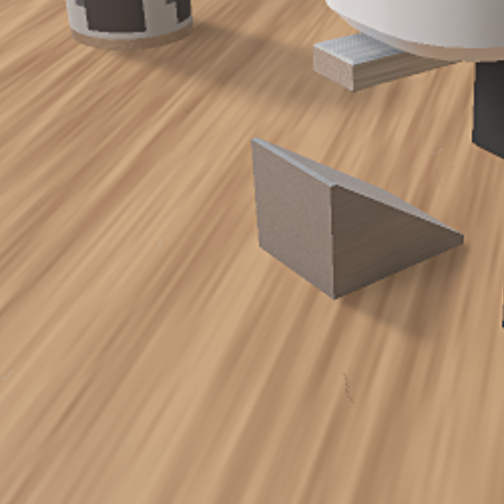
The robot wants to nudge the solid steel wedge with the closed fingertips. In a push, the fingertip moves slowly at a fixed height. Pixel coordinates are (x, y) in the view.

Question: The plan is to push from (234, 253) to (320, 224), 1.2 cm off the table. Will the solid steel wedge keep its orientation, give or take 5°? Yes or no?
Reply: Yes

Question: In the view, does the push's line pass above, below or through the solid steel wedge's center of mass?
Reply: Through it

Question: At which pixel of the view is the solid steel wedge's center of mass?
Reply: (342, 216)

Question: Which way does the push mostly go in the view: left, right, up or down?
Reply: right
